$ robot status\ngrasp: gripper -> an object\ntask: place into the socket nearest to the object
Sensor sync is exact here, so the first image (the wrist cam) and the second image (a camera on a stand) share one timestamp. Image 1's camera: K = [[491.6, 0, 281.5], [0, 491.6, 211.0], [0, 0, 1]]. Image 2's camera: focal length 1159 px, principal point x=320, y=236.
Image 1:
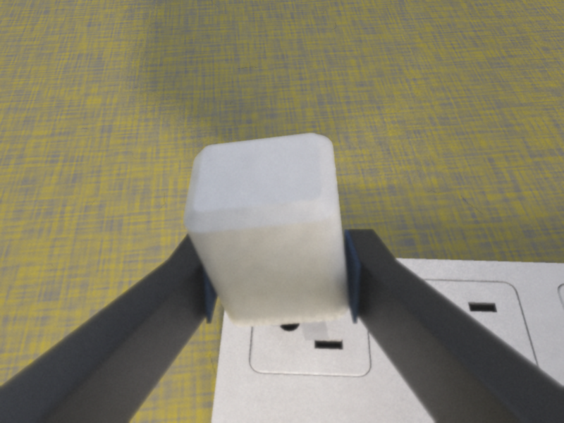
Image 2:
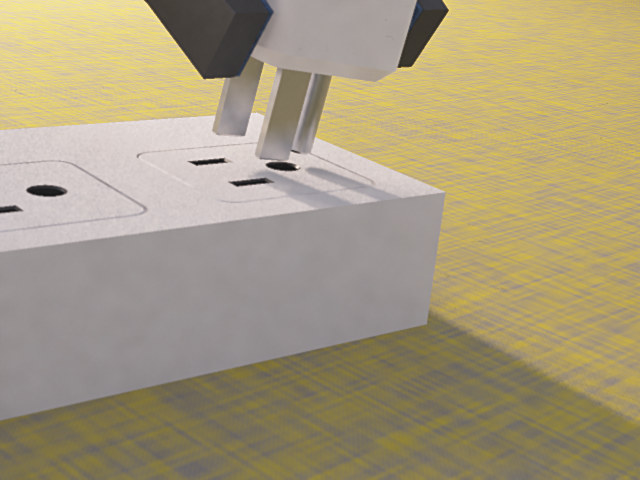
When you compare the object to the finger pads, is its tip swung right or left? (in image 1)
Right

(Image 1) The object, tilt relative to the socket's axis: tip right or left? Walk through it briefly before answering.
Tip at x=297, y=318
50 mm back along its center line: x=264, y=195
If it were straight, that would be at x=303, y=206
The difference has a component of 40.2 px left
At about 5.0 px/mm, that's 40.2 / 5.0 = 8.0 mm
Its top leans asin(8.0 / 50) = 9° that way, so its tip points right
So: Right

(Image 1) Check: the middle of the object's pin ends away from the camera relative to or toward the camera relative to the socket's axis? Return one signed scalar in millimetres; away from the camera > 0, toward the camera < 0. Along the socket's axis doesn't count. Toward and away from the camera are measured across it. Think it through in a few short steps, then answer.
Image 1: tip at x=297, y=318, socket at x=310, y=321
Image 2: tip at x=272, y=149, socket at x=255, y=169
Let g be the gap along the axis, d the offset away from image 1's camera, and s the offset to the right in image 1
s ≈ -3.5 mm
In image 1 it looks 0.6 mm out along the axis: 0.43 g + 0.9 d + 0.03 s = 0.6
In image 2 it looks 3.7 mm out along the axis: 0.96 g - 0.23 d - 0.15 s = 3.7
Solving: g = 3.1 mm, d = -0.7 mm
So: -0.7

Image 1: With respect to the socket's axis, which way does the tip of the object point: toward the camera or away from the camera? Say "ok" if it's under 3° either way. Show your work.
If it were straight, the object would be seen about 26° from end-on
It's seen about 30° from end-on
Its top leans 30 - 26 = 4° away from the camera, so its tip points toward the camera
So: Toward

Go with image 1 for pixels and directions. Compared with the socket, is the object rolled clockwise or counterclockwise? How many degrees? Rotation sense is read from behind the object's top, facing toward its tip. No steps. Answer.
Counterclockwise, 2°

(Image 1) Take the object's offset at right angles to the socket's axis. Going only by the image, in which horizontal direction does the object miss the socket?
Leftward

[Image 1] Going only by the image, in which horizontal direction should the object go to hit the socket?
Rightward
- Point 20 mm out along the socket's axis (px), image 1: x=313, y=287
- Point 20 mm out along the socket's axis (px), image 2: x=265, y=54
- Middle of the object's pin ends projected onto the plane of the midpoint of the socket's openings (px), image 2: x=270, y=166
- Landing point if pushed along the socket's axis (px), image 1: x=297, y=323

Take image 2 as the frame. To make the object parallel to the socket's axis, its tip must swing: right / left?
Right

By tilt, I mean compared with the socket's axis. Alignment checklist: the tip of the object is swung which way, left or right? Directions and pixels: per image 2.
left

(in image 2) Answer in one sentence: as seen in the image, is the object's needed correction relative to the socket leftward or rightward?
Its needed correction is leftward.

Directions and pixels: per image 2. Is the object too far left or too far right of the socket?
right
